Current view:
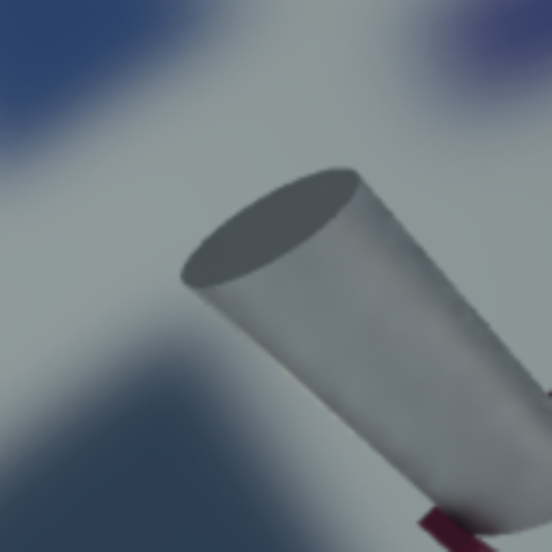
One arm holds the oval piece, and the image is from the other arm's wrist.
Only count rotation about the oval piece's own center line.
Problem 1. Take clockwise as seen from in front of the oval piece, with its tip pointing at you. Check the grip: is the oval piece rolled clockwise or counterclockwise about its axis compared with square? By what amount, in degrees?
Clockwise, 25°
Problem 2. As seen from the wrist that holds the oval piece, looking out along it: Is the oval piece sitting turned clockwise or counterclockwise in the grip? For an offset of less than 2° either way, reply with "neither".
Counterclockwise
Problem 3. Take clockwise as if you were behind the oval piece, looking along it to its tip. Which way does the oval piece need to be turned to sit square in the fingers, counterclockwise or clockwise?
Clockwise
